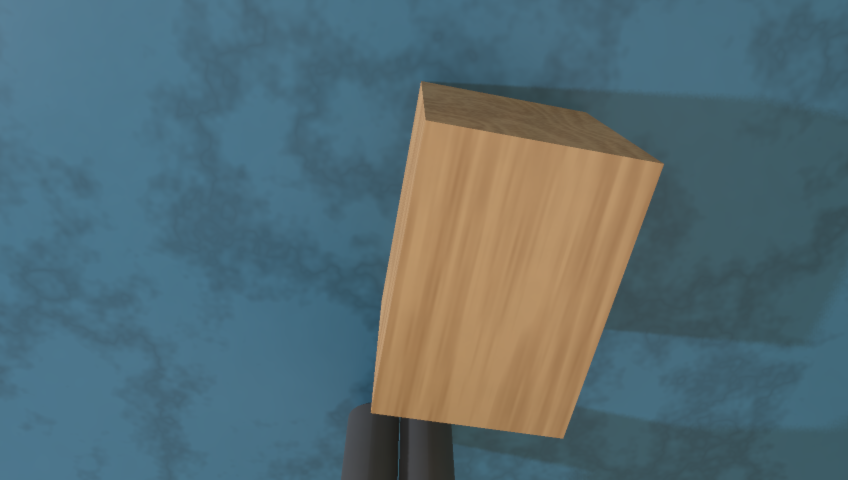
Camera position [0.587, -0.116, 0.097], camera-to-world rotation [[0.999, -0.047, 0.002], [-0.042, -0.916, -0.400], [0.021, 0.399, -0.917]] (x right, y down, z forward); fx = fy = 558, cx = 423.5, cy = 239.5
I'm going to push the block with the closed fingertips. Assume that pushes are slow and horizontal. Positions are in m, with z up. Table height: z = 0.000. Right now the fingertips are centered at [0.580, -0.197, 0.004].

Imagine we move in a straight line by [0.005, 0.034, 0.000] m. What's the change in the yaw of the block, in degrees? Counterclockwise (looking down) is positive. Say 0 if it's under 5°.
-8

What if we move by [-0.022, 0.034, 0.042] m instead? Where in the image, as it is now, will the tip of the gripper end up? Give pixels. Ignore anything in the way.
[190, 447]
